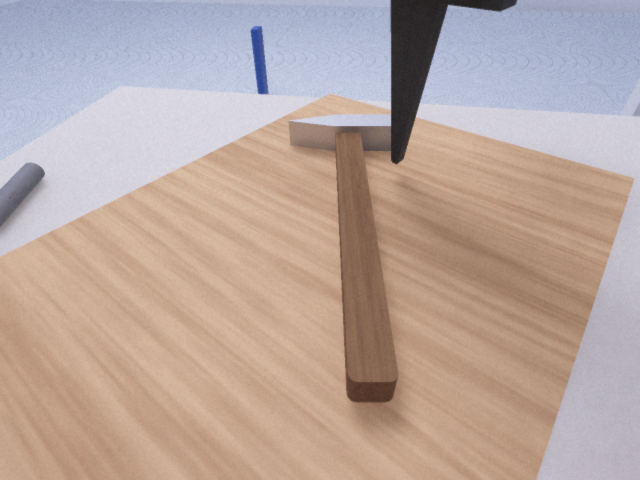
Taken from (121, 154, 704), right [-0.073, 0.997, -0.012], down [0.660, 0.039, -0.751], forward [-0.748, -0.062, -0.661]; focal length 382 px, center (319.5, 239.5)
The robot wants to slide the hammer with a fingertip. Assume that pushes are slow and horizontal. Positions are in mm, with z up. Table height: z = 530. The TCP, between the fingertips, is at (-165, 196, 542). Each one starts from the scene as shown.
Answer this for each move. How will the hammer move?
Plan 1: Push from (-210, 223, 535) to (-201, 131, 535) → It slides, and turns counterclockwise by about 20° (seen from above).
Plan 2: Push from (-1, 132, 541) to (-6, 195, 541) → It slides, and turns counterclockwise by about 15° (seen from above).
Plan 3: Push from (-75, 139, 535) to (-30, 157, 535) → It slides along with almost no turn.
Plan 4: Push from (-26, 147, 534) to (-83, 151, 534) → It slides along with almost no turn.
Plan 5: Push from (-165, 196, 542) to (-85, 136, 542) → It slides, and turns clockwise by about 20° (seen from above).
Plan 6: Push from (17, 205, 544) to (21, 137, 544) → It slides, and turns clockwise by about 10° (seen from above).
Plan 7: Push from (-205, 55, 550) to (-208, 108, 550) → It slides along with almost no turn.
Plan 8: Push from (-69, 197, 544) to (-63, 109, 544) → It slides, and turns clockwise by about 25° (seen from above).
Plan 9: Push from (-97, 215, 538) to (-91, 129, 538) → It slides, and turns clockwise by about 20° (seen from above).
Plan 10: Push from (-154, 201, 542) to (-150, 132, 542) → It slides, and turns clockwise by about 30° (seen from above).
